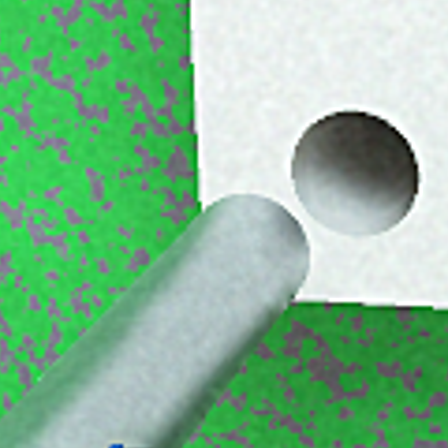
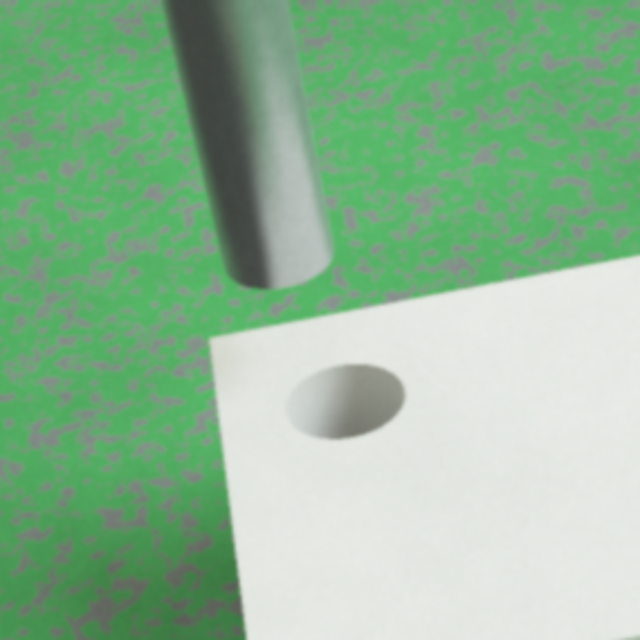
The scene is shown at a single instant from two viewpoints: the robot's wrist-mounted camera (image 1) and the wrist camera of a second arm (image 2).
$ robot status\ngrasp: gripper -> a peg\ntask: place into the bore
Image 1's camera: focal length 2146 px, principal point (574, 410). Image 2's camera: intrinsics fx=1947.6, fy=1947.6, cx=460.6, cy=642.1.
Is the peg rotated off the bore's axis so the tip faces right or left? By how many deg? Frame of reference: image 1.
0.0 degrees
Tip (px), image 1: (249, 252)
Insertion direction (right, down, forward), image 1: [0.12, -0.37, 0.92]
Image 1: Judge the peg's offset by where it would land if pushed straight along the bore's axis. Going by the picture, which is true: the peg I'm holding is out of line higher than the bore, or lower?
lower
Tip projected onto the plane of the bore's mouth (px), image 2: (302, 368)
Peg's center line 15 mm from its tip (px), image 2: (248, 114)
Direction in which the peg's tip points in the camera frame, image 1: [0.12, -0.37, 0.92]
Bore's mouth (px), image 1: (355, 174)
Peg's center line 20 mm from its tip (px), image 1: (182, 331)
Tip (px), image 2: (278, 256)
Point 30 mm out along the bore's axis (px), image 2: (291, 125)
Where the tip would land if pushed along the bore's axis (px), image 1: (287, 208)
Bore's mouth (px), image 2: (345, 400)
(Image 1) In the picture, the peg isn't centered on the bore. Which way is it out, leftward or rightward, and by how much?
Leftward, 6.4 mm
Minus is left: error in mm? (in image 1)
-6.4 mm
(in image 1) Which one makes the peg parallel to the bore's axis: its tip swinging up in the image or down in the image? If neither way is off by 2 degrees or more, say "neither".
neither
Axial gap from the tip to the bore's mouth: 0.0132 m
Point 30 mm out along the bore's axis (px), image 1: (272, 279)
